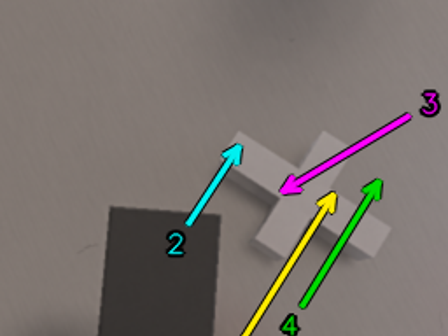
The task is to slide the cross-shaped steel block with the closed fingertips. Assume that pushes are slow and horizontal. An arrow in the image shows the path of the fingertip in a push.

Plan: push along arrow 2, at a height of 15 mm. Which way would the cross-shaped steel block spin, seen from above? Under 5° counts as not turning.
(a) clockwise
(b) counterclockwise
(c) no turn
a
